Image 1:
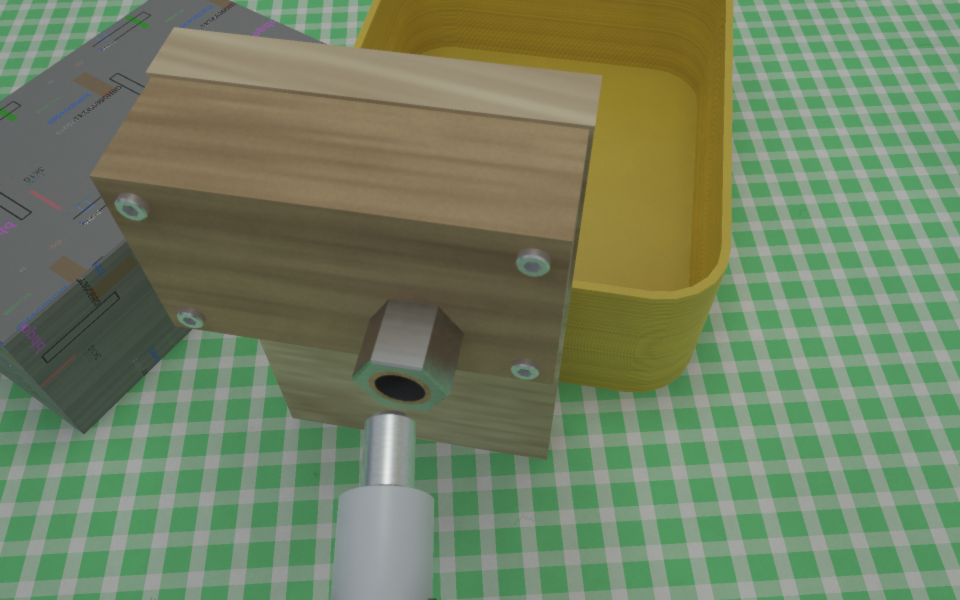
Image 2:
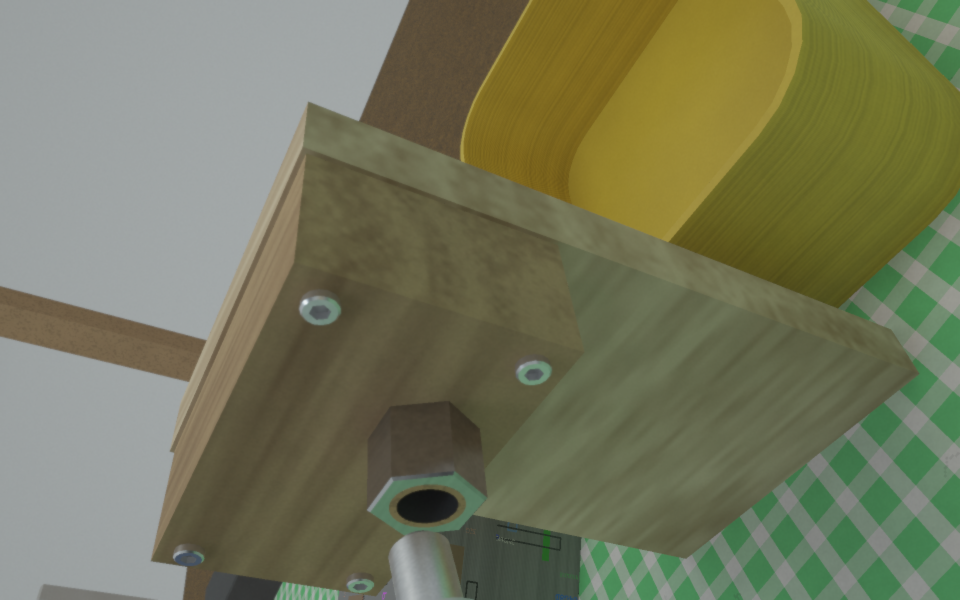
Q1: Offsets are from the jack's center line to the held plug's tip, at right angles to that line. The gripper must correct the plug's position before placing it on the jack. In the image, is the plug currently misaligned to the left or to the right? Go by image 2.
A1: To the left

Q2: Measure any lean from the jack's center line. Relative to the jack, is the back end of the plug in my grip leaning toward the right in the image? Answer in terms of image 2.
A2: Yes

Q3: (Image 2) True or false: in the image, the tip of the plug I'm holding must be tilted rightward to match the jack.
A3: True

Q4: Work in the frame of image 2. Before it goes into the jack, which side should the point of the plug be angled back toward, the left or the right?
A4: It should be angled back toward the right.

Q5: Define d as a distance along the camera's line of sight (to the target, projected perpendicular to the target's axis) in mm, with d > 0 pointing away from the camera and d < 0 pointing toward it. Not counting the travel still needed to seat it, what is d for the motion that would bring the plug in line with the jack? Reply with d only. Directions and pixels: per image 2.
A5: 1.1

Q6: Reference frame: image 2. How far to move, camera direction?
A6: 1.1 mm away from the camera.

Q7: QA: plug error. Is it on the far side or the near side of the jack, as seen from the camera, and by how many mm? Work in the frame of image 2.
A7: Near side, 1.1 mm

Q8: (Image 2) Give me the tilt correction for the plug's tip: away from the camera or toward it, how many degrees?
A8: Toward the camera, 8°

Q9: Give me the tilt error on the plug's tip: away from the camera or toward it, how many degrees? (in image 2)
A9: Away from the camera, 8°
